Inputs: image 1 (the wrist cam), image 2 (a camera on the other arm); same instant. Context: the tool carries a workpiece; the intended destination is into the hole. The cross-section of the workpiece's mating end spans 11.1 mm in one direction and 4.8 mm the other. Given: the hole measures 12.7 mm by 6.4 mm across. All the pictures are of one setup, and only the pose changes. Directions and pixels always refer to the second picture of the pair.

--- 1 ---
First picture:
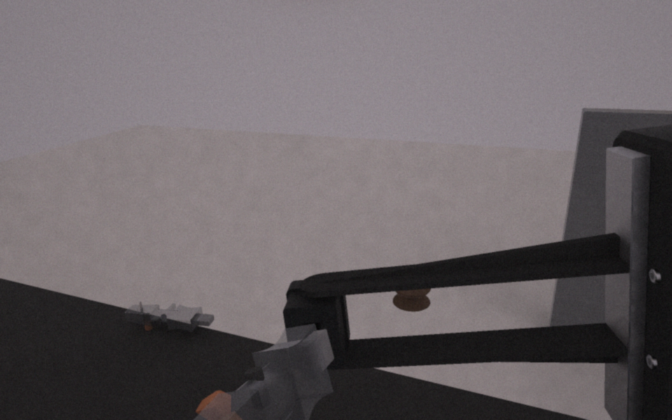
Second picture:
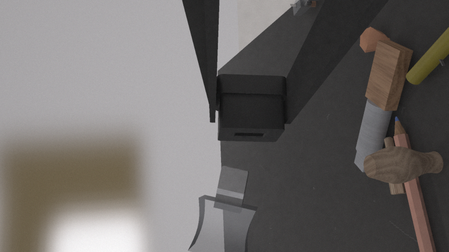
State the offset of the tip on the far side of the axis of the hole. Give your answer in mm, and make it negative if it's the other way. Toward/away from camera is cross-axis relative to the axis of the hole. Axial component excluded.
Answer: -7.8
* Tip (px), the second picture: (235, 168)

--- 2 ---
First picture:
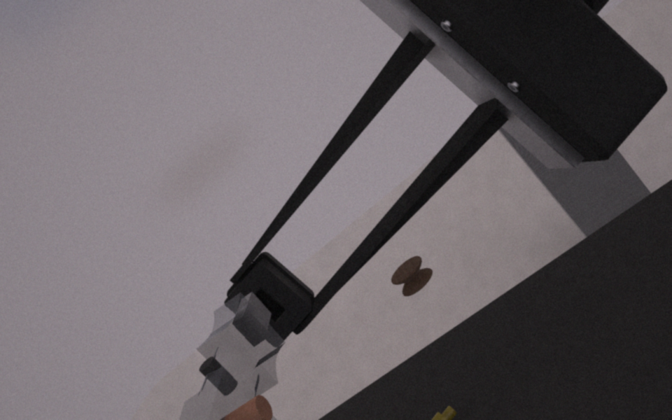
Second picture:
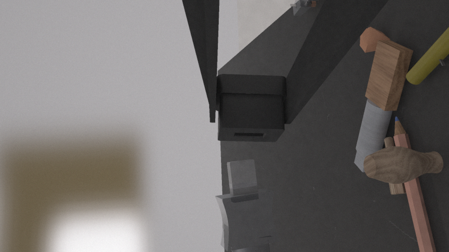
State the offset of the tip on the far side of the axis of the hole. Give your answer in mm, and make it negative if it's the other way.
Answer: -0.5
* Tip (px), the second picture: (240, 160)

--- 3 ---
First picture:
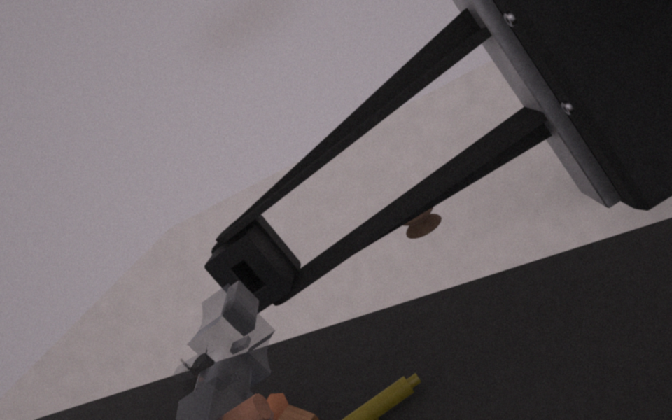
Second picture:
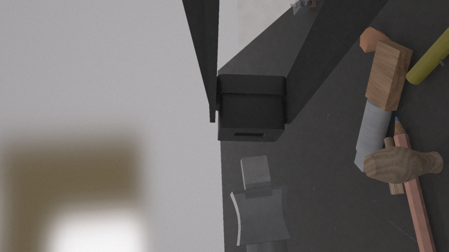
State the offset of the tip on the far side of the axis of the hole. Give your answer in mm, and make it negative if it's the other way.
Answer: +0.7
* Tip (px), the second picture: (253, 157)
